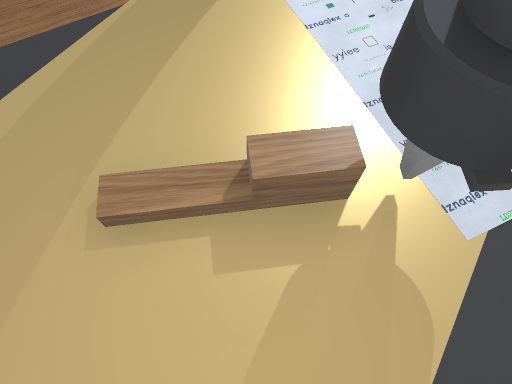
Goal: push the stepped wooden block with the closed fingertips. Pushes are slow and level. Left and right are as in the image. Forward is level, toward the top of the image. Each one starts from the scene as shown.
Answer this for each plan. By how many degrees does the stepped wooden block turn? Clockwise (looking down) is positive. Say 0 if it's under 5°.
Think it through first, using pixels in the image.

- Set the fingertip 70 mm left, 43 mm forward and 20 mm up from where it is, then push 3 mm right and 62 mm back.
Center of mass: (256, 177)
Path: (296, 99) to (306, 184)
Looking along the push, its line passes 28 mm left of the center of mass.
Pushing on the left turns it clockwise.
Answer: 25

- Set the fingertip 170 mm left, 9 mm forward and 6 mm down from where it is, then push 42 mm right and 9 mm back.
Center of mass: (256, 177)
Path: (144, 163) to (207, 175)
The line of the push goes through the center of mass.
The fingertip meets that side 71° from head-on, so it slides along it, and the force ends up right of the center of mass.
That turns it counterclockwise.
Answer: -9

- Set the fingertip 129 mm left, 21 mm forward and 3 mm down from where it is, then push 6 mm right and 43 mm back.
Center of mass: (256, 177)
Path: (206, 146) to (211, 204)
Looking along the push, its line passes 29 mm right of the center of mass.
Pushing on the right turns it counterclockwise.
Answer: -25

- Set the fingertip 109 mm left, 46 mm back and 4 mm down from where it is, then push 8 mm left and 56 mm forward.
Center of mass: (256, 177)
Path: (233, 243) to (224, 162)
Looking along the push, its line passes 19 mm left of the center of mass.
Pushing on the left turns it clockwise.
Answer: 32

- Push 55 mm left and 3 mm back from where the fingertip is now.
Center of mass: (256, 177)
Path: (405, 173) to (320, 177)
The line of the push goes through the center of mass.
That leaves almost no lever to turn it.
Answer: 0

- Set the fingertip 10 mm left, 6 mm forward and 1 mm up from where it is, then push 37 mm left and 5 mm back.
Center of mass: (256, 177)
Path: (387, 164) to (331, 170)
The line of the push goes through the center of mass.
That leaves almost no lever to turn it.
Answer: 0

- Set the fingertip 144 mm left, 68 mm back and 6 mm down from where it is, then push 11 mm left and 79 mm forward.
Center of mass: (256, 177)
Path: (170, 280) to (167, 161)
Looking along the push, its line passes 56 mm left of the center of mass.
Pushing on the left turns it clockwise.
Answer: 29

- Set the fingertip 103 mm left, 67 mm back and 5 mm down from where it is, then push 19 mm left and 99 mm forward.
Center of mass: (256, 177)
Path: (242, 278) to (218, 134)
Looking along the push, its line passes 19 mm left of the center of mass.
Pushing on the left turns it clockwise.
Answer: 48
